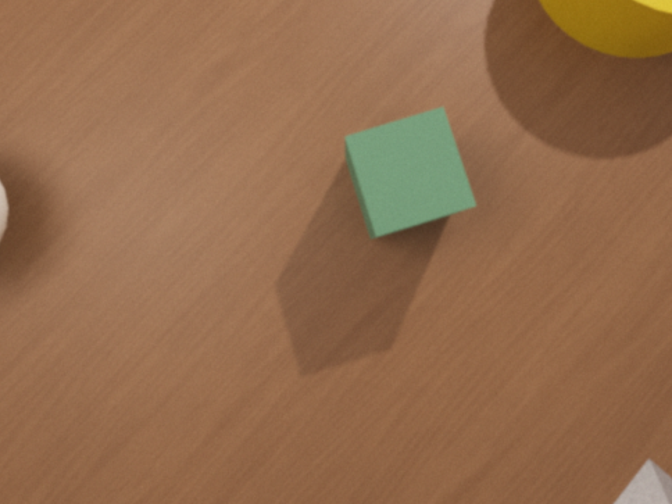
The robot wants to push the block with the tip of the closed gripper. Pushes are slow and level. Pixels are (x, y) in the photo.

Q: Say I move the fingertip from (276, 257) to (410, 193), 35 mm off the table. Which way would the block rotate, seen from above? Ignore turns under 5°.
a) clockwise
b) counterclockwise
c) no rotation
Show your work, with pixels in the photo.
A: In the photo, it goes mostly right.
The center of mass is at (403, 179).
The push's line passes below the center of mass.
Pushing right, below the center of mass, turns it counterclockwise.
Answer: b
